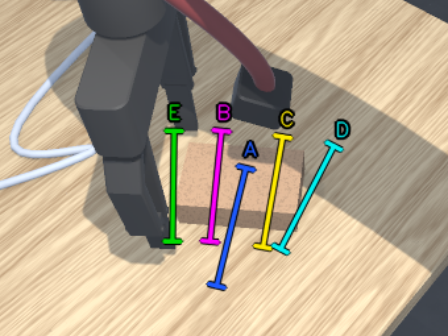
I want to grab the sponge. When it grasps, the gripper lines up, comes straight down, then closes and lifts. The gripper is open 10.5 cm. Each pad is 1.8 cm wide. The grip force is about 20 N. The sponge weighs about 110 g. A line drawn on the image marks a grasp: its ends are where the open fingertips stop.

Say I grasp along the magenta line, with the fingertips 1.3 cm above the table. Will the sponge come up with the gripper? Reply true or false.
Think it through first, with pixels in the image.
Open fingertips: (209, 241) and (221, 130)
Way in: clear.
The fingers overlap it by 1.2 cm from their tips.
Width at the pads: 6.0 cm
Once gripped, the pads press on it about 5° from head-on.
Weight: about 110 g
Center of mass: (242, 186), 2.1 cm horizontally from the middle of where it's gripped
The pads can hold that.
Answer: true
